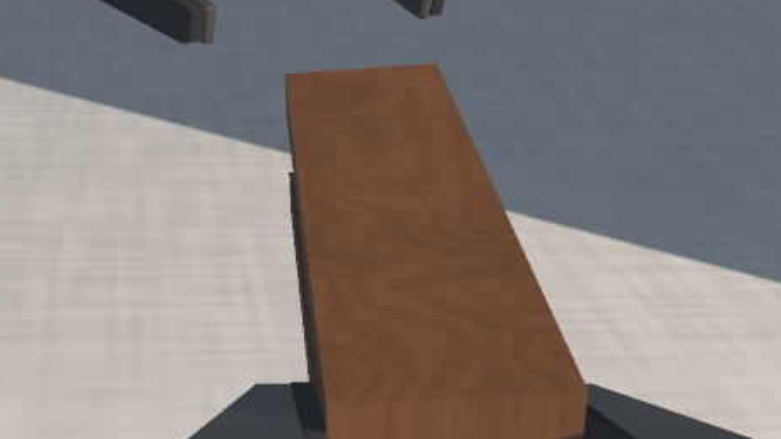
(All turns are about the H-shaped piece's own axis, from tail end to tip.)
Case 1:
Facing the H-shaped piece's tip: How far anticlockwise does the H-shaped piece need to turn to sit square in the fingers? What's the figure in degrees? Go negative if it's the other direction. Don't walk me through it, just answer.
+4
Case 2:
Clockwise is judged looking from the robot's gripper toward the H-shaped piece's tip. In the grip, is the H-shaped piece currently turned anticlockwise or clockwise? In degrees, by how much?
anticlockwise, 4°
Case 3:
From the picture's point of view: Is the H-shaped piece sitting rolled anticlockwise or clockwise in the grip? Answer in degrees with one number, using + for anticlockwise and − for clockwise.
+4
